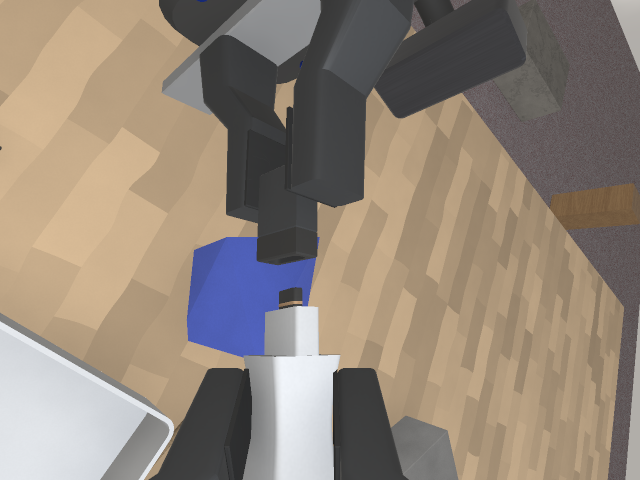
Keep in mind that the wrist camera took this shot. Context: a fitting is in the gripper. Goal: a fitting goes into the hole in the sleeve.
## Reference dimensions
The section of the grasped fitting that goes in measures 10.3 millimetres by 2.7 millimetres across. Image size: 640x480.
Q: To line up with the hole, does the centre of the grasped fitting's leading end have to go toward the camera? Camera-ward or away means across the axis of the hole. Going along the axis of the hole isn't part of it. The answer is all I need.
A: yes

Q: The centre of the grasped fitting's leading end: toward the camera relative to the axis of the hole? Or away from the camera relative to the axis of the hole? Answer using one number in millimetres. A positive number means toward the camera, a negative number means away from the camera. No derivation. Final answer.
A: -9.2

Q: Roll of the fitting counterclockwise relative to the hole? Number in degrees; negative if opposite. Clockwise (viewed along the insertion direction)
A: 16

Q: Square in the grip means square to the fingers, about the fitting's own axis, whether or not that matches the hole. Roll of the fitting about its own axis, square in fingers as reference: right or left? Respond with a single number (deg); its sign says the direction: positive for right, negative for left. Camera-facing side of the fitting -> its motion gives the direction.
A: 31

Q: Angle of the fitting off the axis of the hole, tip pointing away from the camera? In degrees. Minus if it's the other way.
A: 0
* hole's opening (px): (286, 259)
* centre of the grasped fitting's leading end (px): (290, 289)
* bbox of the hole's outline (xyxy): [268, 255, 305, 263]
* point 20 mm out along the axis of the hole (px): (284, 342)
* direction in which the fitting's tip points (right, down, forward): [-0.02, -0.97, 0.25]
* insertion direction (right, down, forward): [0.00, -0.97, 0.25]
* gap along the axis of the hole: 6.3 mm
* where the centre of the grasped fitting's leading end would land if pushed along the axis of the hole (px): (290, 266)
